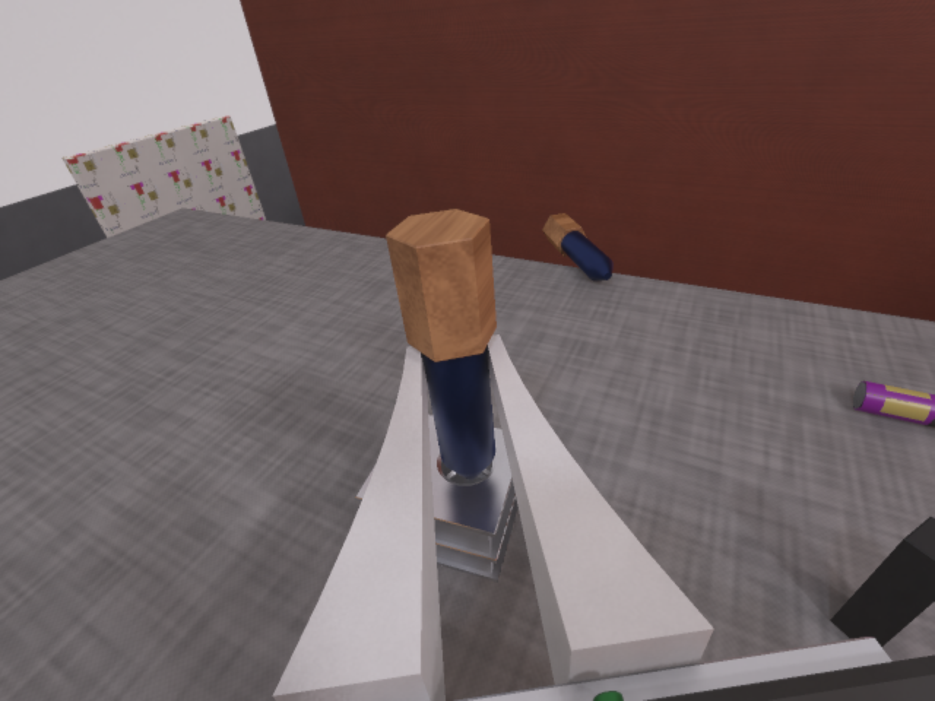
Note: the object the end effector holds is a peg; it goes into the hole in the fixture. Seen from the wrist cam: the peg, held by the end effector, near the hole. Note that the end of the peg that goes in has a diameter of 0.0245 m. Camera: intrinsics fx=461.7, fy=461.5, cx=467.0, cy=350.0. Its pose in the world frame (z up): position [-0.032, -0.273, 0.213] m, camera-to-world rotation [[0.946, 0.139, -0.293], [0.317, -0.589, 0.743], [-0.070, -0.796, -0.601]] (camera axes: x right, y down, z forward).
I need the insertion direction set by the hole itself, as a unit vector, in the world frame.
[0.00, 0.00, -1.00]
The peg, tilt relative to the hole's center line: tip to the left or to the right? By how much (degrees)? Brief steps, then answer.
Tip at (471, 473)
50 mm back along its center line: (459, 390)
If it were straight, that would be at (462, 392)
The difference has a component of 2.6 px to the left
At about 2.52 px/mm, that's 2.6 / 2.52 = 1.0 mm
Its top leans asin(1.0 / 50) = 1° that way, so its tip points to the right
=> 1° right
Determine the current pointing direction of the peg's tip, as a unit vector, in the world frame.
[0.03, -0.02, -1.00]
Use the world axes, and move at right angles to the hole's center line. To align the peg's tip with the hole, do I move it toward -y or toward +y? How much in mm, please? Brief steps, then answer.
Move to the right ≈ -1.5 mm, along [0.92, 0.39, 0.00]
Move away from the viewer ≈ 7.8 mm, along [-0.39, 0.92, 0.00]
y: -1.5 × 0.39 + 7.8 × 0.92 = 6.6 mm
=> 6.6 mm +y
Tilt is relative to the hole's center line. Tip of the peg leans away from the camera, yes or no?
No
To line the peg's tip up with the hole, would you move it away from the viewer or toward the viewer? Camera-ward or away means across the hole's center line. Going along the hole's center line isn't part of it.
Away
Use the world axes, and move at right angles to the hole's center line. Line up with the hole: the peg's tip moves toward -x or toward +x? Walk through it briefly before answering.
Move to the right ≈ -1.5 mm, along [0.92, 0.39, 0.00]
Move away from the viewer ≈ 7.8 mm, along [-0.39, 0.92, 0.00]
x: -1.5 × 0.92 + 7.8 × -0.39 = -4.4 mm
=> -x
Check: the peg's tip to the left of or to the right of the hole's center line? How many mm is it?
1.5 mm right
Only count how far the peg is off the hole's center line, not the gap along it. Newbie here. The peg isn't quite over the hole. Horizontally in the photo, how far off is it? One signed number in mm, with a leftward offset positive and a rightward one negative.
-1.5 mm
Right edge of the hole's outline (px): (492, 458)
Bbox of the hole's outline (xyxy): [440, 441, 492, 482]
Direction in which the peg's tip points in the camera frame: [0.09, 0.81, 0.57]
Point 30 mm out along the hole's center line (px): (461, 415)
